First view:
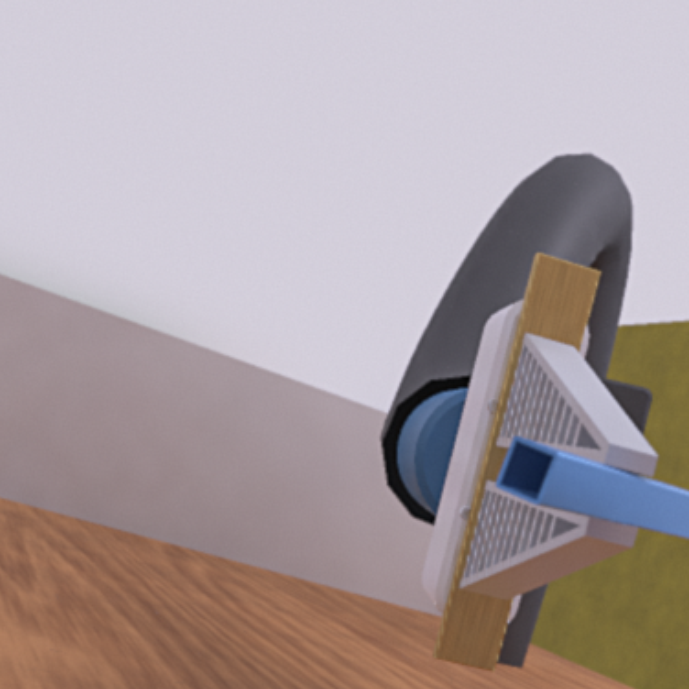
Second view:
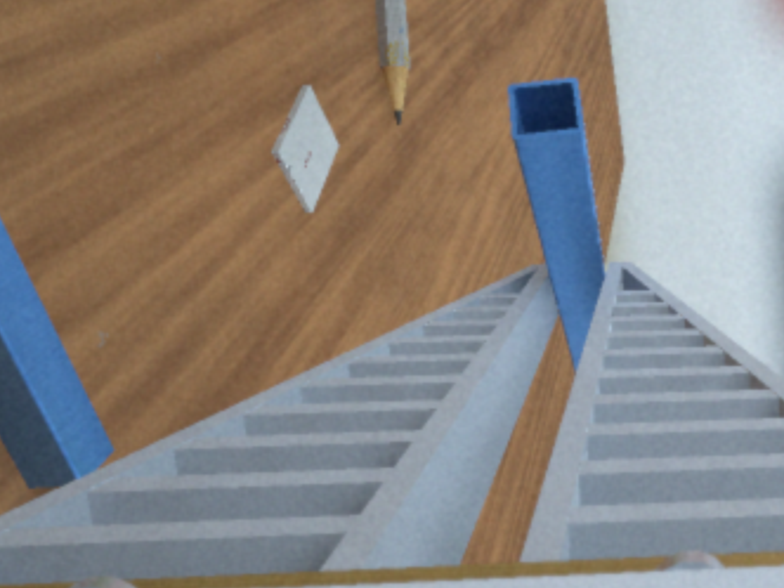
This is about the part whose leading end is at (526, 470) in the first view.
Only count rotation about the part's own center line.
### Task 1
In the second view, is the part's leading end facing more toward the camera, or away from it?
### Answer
away
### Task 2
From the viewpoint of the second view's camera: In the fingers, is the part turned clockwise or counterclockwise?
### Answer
counterclockwise
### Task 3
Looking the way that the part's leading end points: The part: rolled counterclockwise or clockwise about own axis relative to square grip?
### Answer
counterclockwise
